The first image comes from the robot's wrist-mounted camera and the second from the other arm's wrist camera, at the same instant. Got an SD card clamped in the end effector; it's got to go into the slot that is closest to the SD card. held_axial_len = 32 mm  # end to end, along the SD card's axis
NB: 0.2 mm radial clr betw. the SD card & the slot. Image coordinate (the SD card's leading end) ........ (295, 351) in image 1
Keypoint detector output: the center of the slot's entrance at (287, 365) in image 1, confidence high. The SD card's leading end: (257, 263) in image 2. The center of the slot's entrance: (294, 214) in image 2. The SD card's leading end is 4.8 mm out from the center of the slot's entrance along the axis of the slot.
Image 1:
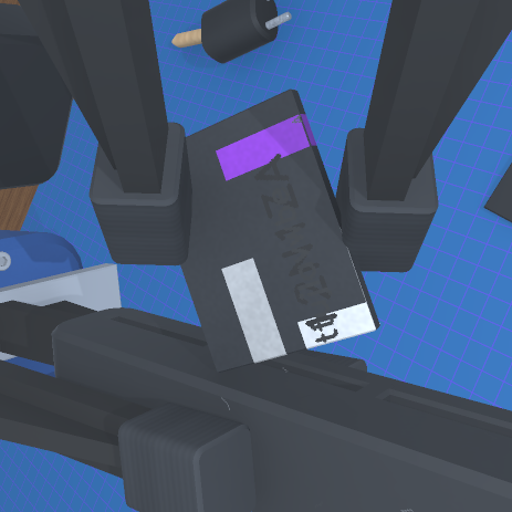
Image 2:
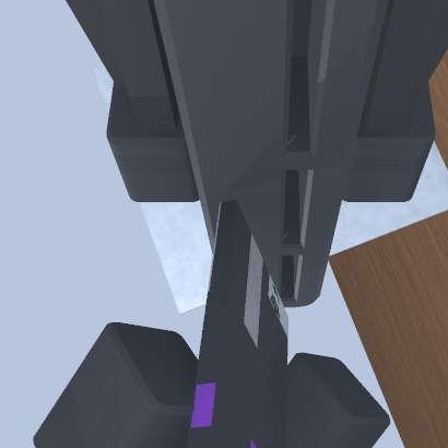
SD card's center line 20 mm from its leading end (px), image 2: (246, 405)
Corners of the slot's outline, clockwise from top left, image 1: (220, 350), (231, 345), (364, 383), (354, 389)
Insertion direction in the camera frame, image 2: [0.00, -0.90, 0.44]
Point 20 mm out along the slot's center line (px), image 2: (296, 376)
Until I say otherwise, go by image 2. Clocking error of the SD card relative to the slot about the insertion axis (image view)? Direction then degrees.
CCW 16.4 deg
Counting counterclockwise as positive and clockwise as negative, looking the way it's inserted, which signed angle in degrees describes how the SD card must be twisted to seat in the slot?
-16.4°
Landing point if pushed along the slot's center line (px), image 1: (296, 385)
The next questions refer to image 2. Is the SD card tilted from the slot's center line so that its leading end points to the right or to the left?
Right
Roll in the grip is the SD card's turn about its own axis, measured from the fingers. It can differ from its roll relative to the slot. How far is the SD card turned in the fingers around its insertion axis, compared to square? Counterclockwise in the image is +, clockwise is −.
-26.5°
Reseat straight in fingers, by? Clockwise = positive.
-26.5°
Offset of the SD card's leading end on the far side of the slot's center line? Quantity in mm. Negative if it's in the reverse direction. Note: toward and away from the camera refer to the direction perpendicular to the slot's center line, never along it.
+5.1
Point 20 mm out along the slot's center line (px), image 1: (285, 229)
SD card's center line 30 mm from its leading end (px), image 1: (221, 138)
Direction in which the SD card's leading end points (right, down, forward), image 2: [0.04, -0.67, 0.74]
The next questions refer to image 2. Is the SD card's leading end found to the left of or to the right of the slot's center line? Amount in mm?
Left, 4.8 mm
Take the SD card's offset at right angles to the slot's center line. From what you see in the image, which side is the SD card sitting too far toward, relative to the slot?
The left
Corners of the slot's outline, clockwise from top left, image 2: (286, 172), (308, 172), (300, 247), (283, 247)
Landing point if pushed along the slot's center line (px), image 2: (257, 229)
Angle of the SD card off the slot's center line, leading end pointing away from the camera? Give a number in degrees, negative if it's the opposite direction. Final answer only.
+21.6
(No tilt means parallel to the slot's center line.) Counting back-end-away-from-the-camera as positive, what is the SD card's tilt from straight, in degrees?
-21.6 degrees
